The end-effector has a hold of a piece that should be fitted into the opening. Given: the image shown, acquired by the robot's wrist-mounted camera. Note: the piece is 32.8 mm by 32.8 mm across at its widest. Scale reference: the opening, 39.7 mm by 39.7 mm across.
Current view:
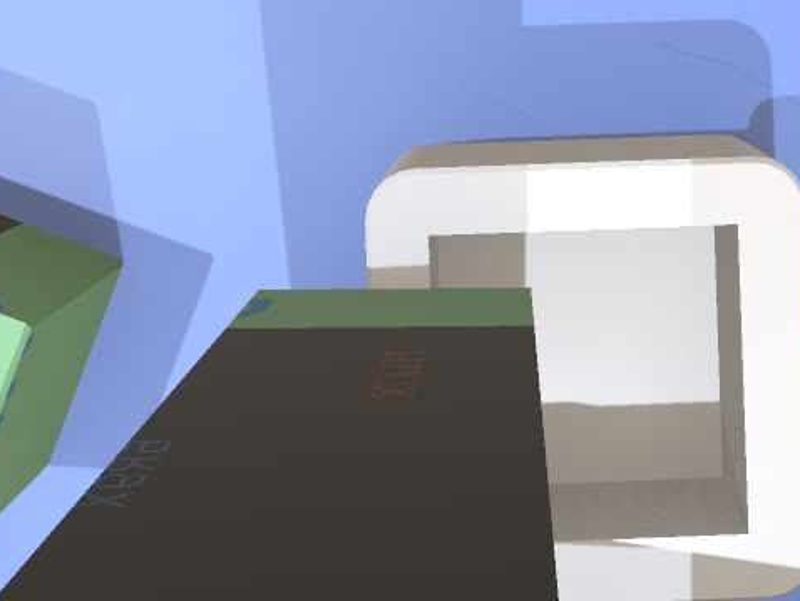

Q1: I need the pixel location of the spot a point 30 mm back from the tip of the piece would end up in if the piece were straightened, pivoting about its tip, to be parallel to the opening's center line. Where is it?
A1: (364, 545)
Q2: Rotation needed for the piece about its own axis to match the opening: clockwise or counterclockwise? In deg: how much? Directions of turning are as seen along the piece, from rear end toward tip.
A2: counterclockwise, 2 degrees
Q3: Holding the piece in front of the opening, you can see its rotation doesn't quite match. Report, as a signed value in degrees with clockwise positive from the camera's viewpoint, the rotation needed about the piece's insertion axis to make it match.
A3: -2 degrees
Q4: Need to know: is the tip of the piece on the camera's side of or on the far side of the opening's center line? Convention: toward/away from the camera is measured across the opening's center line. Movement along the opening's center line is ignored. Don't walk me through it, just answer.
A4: far side
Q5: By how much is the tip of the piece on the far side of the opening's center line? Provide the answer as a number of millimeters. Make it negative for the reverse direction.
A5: 3
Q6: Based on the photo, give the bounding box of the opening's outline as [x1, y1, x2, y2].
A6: [428, 224, 748, 546]
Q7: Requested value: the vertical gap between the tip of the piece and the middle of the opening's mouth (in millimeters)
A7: 7 mm
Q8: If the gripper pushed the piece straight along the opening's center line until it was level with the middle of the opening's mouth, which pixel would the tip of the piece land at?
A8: (401, 400)
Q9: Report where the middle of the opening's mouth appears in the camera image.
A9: (588, 385)
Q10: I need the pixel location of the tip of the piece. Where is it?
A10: (396, 422)
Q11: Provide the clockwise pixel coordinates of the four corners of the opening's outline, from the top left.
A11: (428, 235), (737, 224), (748, 534), (438, 546)
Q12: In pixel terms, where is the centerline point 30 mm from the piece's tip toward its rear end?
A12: (364, 545)
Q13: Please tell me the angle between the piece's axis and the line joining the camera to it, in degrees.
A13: 22 degrees
